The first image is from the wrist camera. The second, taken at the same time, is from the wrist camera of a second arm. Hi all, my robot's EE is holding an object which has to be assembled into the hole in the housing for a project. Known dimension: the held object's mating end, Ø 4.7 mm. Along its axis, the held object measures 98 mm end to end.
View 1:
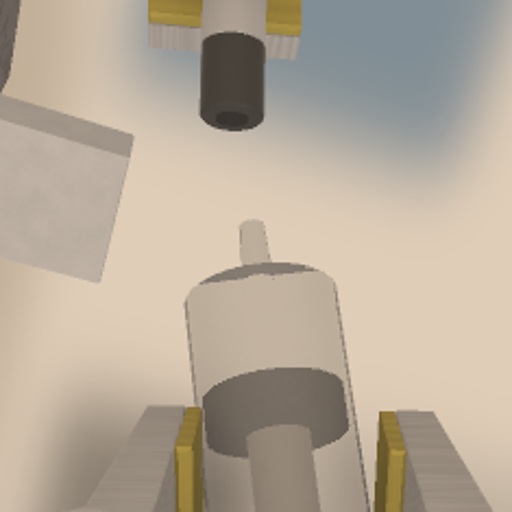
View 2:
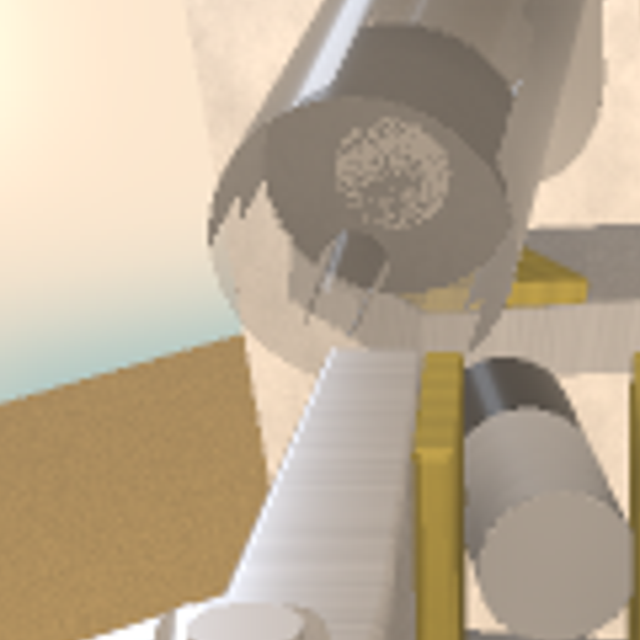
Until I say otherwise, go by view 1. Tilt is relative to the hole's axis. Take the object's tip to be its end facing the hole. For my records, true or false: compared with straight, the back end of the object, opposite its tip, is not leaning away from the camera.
True

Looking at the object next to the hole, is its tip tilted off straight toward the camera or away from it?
Its tip is tilted off away from the camera.

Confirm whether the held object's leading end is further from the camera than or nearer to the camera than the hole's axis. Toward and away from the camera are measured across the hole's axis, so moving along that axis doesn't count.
Further
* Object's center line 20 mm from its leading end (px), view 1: (267,349)
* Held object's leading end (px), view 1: (251,226)

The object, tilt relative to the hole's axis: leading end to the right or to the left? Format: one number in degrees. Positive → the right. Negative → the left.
-7

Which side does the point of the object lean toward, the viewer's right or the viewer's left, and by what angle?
The viewer's left, 7°
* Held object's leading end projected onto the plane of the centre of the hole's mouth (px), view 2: (346,370)
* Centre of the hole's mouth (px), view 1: (231,119)
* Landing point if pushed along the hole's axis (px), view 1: (253,148)
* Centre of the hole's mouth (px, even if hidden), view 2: (501,421)
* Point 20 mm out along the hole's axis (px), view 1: (228,260)
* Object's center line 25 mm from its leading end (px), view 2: (388,183)
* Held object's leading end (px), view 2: (333,315)
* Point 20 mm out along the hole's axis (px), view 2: (464,328)

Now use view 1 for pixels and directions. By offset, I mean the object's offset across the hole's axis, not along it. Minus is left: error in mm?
3.2 mm
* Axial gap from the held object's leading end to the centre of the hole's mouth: 11.9 mm

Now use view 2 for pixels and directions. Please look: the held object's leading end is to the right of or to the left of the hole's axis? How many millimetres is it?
Left, 8.4 mm

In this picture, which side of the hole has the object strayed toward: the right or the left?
It has strayed toward the left.
